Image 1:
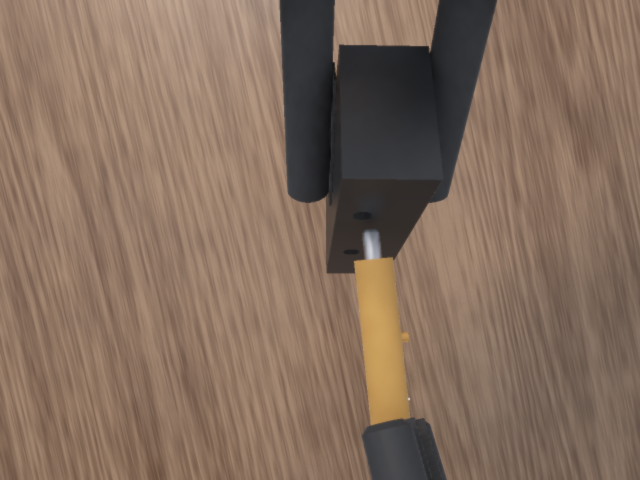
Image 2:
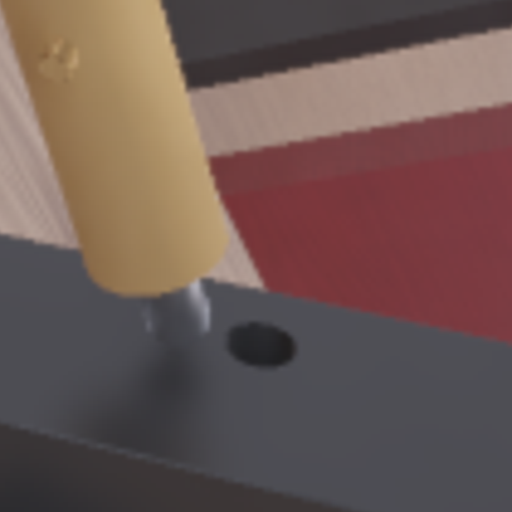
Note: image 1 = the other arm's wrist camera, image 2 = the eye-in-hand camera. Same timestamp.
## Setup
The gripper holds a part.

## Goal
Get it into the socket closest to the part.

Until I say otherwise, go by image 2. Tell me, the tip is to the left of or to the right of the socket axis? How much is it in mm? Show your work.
Tip at (182, 331), socket at (260, 345)
Gap along the axis ≈ 1.4 mm
Pushed straight in, it lands at (180, 349)
Its miss has a component of 78.9 px to the left
Scale that way ≈ 16.96 px/mm
Offset = 78.9 / 16.96 = 4.7 mm
So: Left, 4.7 mm
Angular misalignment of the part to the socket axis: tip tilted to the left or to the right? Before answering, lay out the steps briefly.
Tip at (182, 331)
20 mm back along its center line: (99, 66)
If it were straight, that would be at (208, 52)
The difference has a component of 107.1 px to the left
At about 18.05 px/mm, that's 107.1 / 18.05 = 5.9 mm
Its rear end leans asin(5.9 / 20) = 17° that way, so its tip points to the right
So: Right
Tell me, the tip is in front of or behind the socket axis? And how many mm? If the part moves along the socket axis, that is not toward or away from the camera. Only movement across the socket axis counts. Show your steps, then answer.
Image 2: tip at (182, 331), socket at (260, 345)
Image 1: tip at (370, 229), socket at (362, 215)
Let g be the gap along the axis, d the offset away from image 2's camera, and s the offset to the right in image 2
s ≈ -4.7 mm
In image 2 it looks 0.1 mm out along the axis: 0.79 g + 0.62 d + 0.01 s = 0.1
In image 1 it looks 1.6 mm across the axis (right is positive): -1.0 d = 1.6
Solving: g = 1.4 mm, d = -1.6 mm
So: In front, 1.6 mm
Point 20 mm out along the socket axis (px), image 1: (365, 308)
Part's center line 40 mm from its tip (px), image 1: (389, 414)
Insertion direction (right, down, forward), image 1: [0.01, -0.93, 0.36]
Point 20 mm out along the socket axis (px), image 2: (292, 68)
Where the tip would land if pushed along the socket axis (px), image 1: (370, 223)
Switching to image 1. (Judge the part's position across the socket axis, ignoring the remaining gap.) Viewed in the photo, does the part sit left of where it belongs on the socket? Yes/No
No
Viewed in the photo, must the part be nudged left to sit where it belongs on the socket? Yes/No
Yes
